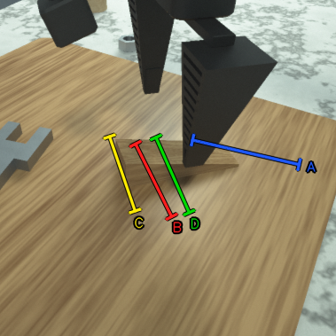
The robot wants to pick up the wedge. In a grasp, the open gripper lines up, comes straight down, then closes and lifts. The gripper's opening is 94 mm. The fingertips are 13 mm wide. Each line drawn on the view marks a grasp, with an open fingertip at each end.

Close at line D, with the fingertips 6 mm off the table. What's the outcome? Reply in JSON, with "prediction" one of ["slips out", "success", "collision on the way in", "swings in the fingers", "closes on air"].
{"prediction": "success"}
